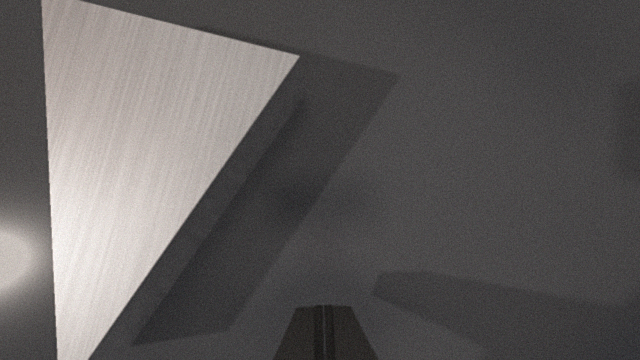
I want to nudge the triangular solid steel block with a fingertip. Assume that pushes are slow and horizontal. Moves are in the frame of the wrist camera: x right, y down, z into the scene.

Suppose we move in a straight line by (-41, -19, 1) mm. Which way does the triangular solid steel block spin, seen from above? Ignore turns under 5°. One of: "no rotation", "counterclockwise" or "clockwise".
clockwise

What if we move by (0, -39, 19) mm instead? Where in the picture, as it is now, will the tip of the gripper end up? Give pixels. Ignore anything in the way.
(323, 140)
